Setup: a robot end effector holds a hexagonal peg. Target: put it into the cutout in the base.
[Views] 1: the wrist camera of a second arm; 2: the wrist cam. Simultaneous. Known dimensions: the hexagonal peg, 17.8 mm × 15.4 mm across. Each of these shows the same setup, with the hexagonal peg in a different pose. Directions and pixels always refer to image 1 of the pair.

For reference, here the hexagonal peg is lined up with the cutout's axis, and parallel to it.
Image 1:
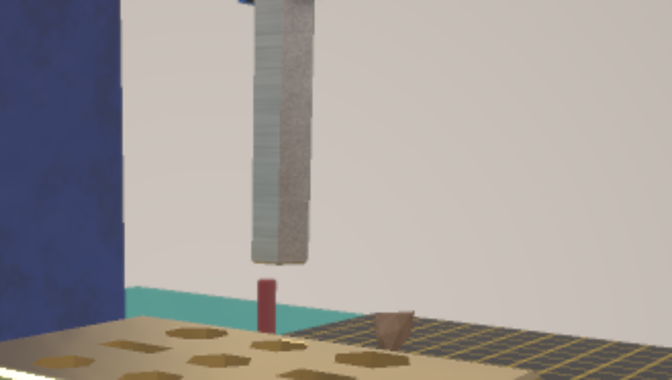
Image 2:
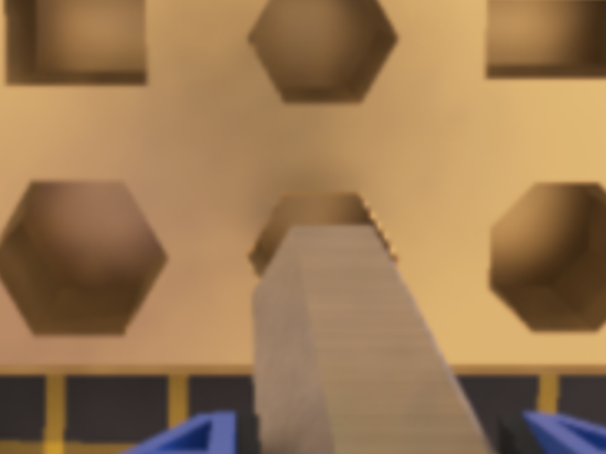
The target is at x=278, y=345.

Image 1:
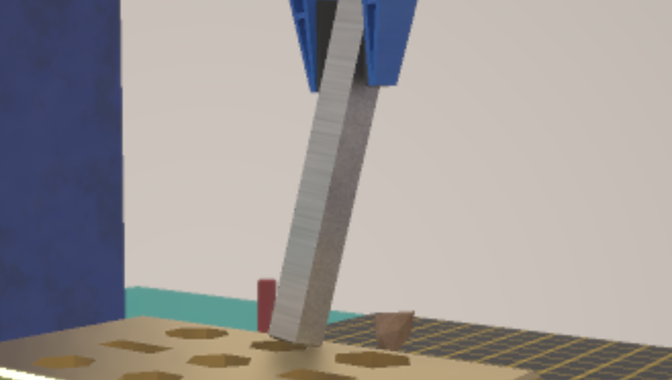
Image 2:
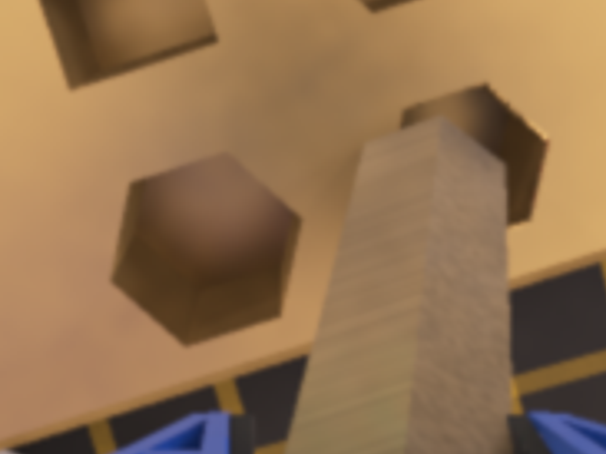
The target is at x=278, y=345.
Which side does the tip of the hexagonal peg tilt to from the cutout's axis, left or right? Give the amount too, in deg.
11° left
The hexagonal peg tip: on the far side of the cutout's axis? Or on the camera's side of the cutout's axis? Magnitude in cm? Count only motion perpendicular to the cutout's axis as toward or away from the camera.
0.2 cm to the camera's side
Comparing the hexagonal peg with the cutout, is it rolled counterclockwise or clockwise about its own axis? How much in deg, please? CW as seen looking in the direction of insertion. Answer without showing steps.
4° counterclockwise
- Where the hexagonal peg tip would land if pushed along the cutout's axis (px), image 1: x=294, y=347

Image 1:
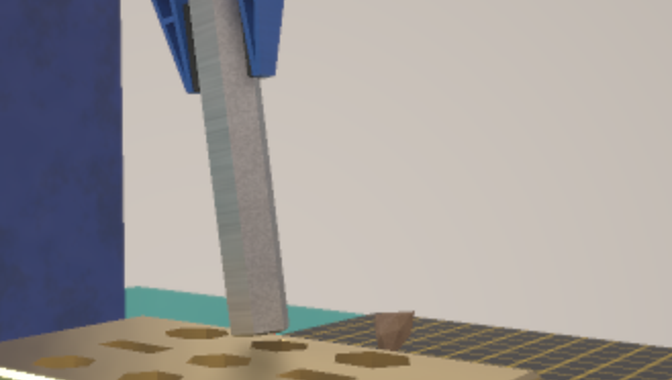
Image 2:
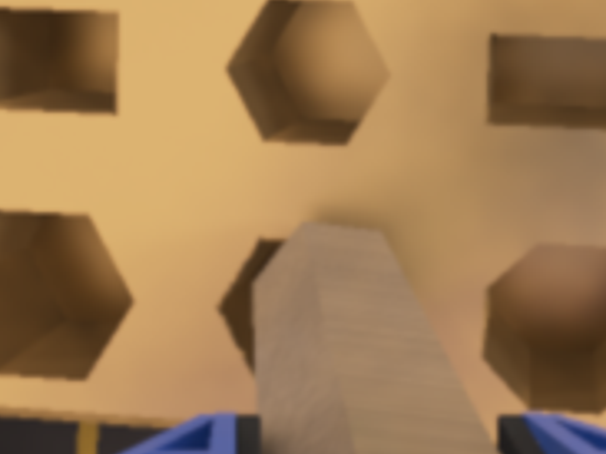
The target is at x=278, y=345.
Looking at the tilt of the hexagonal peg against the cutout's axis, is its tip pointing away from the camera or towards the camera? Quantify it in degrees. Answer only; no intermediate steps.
5° towards
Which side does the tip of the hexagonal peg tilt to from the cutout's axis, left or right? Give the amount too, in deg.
8° right
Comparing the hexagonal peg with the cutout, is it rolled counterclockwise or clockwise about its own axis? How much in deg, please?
6° clockwise
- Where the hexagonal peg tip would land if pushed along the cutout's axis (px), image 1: x=260, y=345

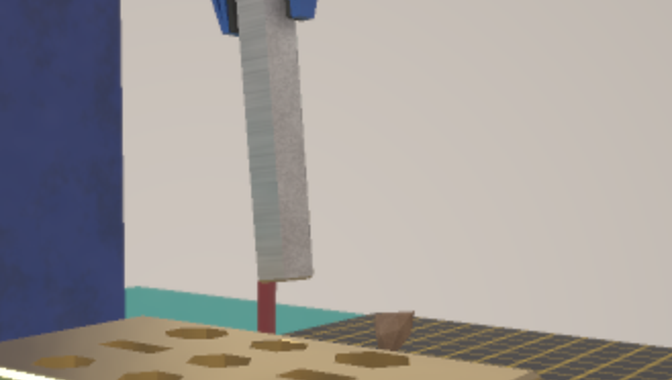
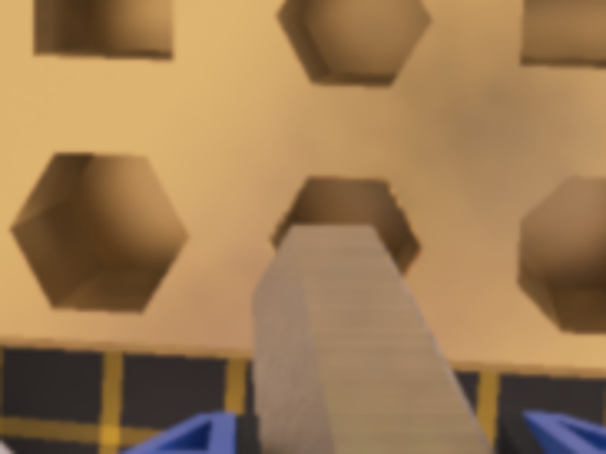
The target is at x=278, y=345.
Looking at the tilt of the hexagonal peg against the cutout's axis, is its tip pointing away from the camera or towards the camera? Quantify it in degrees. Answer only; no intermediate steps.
4° towards
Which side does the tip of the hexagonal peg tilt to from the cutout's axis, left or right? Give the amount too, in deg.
5° right
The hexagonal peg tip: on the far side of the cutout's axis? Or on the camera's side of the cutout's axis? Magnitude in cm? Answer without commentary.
0.2 cm to the far side
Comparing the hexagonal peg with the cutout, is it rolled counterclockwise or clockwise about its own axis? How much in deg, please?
2° counterclockwise
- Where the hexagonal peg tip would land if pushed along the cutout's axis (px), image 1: x=285, y=344

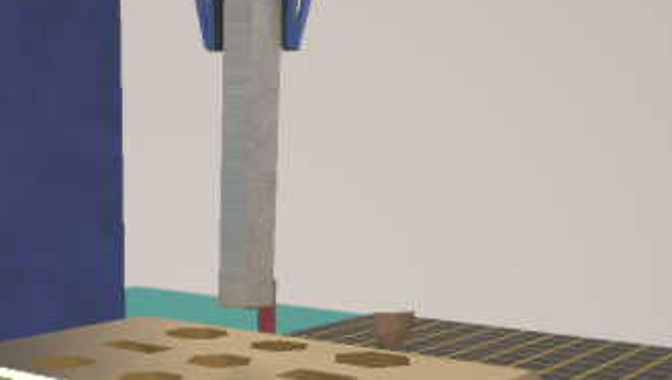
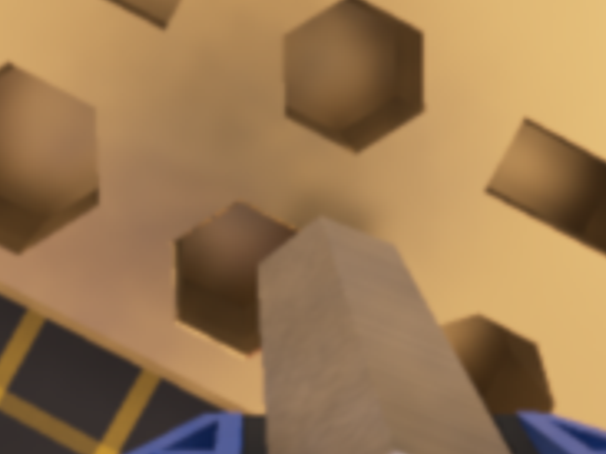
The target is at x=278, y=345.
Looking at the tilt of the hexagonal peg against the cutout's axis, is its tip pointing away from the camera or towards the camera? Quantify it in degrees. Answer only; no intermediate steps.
1° towards
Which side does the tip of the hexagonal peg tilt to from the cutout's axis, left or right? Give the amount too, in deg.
1° left
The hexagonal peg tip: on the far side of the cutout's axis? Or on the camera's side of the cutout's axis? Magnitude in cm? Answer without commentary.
0.1 cm to the far side
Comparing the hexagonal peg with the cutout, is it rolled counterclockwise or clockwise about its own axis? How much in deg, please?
7° counterclockwise
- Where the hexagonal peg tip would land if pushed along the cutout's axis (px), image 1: x=245, y=344
